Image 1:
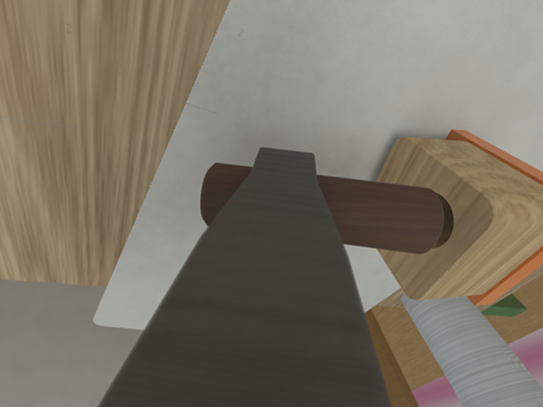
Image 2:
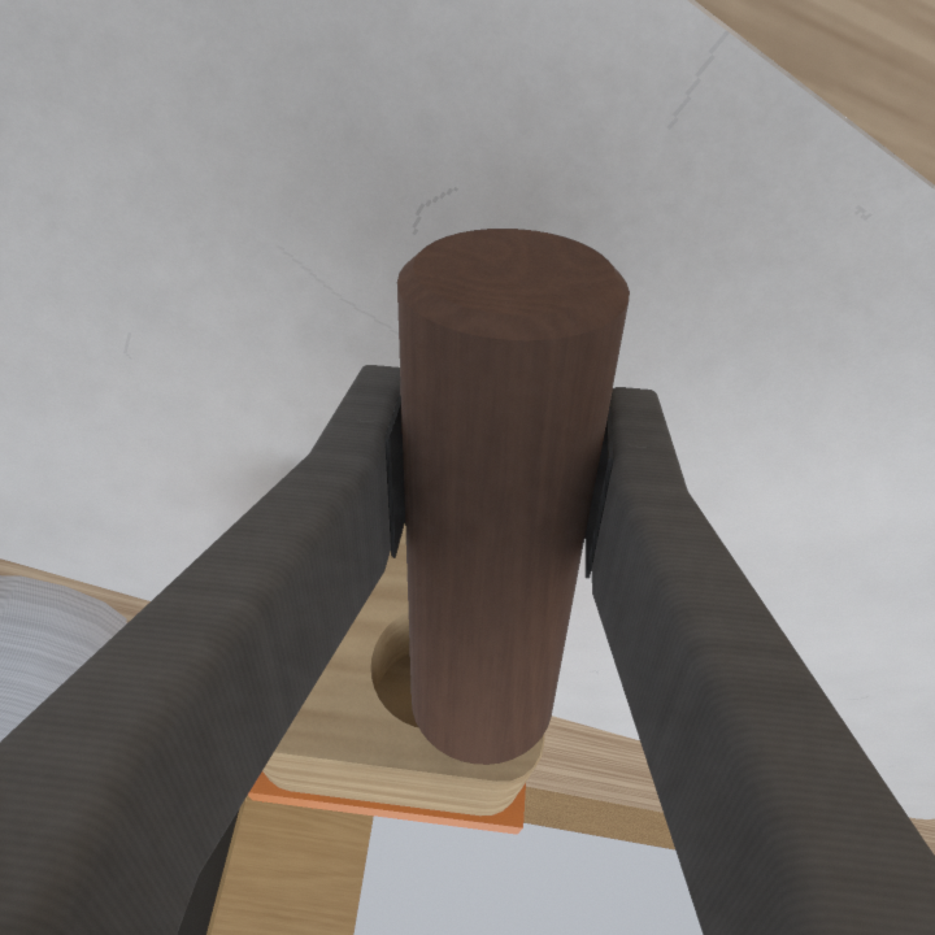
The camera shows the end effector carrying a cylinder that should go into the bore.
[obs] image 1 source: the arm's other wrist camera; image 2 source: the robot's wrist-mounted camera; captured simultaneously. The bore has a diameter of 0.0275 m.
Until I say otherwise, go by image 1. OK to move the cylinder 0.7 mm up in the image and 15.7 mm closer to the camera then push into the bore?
No. That move goes the wrong way. Swing the cylinder's rear end 7.9° down in the image and 14.4° closer to the camera, pivoting on its tip. Shift the cylinder 0.7 mm up in the image and 15.7 mm farther from the camera. Then slide it straight in.
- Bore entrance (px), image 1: (426, 219)
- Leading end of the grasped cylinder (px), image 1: (425, 221)
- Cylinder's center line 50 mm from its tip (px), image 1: (301, 205)
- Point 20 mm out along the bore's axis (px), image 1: (390, 219)
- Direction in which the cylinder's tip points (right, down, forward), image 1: [0.99, 0.12, -0.04]
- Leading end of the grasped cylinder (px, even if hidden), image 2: (481, 703)
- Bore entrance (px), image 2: (434, 665)
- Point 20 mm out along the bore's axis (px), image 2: (437, 630)
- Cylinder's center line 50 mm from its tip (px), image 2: (496, 511)
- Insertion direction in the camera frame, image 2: [-0.08, 0.56, 0.83]
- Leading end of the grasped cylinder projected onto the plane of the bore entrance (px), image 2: (475, 726)
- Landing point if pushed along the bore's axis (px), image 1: (458, 220)
